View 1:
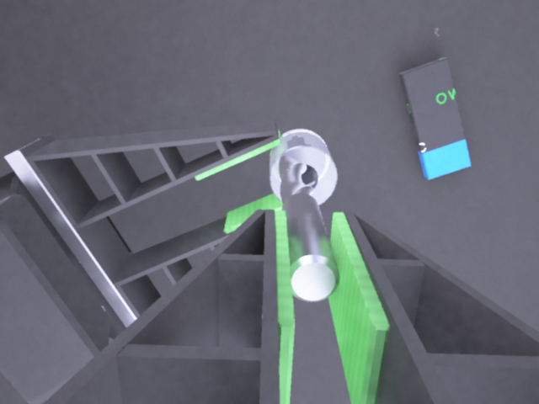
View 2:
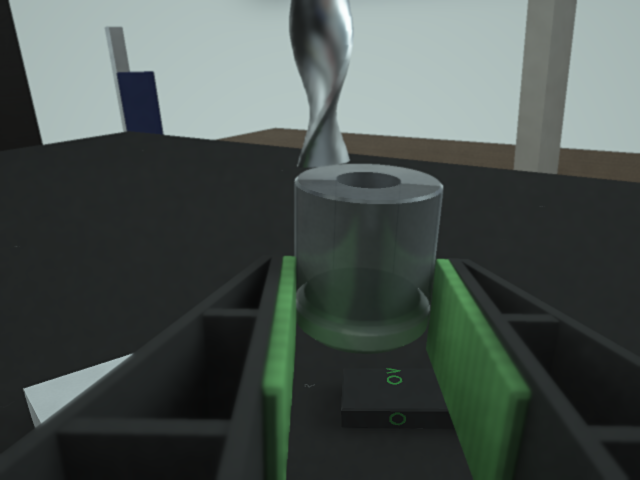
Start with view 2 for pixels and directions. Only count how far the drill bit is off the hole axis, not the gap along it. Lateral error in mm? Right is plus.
-6.5 mm
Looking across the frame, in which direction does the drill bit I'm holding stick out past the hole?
To the left.
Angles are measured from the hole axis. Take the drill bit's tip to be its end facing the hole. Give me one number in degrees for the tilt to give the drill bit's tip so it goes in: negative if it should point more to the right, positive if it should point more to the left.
+3°
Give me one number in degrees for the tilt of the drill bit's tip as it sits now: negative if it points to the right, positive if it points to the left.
-3°
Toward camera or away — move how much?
1.8 mm away from the camera.
